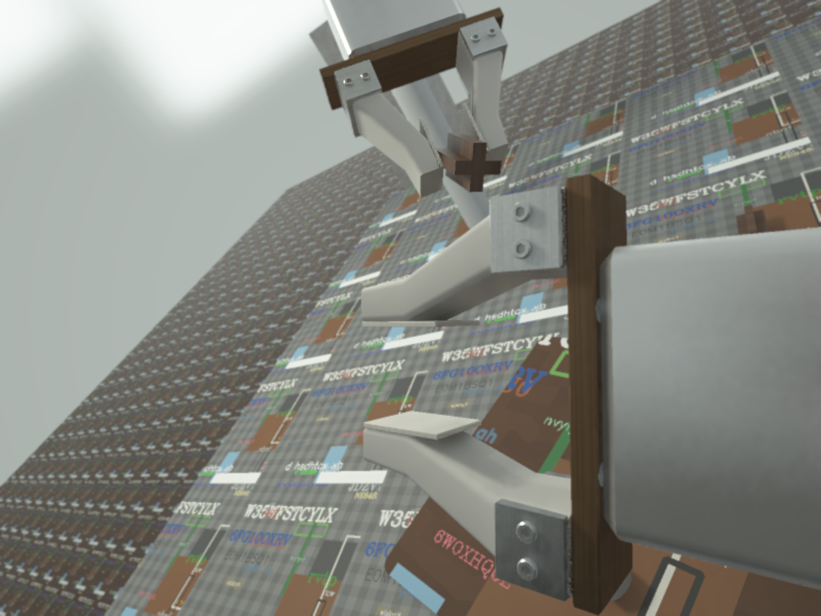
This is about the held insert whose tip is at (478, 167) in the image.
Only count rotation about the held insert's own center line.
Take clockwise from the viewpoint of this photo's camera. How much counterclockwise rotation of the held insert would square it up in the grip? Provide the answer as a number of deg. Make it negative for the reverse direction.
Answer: 19

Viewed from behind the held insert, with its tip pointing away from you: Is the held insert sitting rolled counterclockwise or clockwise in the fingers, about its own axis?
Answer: Counterclockwise

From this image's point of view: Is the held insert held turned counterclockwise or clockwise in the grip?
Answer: Clockwise
